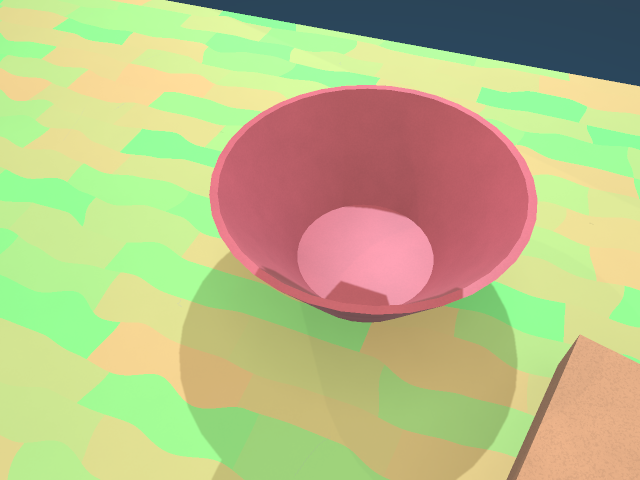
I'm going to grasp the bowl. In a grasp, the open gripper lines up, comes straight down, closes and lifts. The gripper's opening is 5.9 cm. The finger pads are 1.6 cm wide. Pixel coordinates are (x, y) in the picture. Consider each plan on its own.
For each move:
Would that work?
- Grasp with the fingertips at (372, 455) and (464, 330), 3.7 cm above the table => No
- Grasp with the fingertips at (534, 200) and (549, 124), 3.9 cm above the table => No
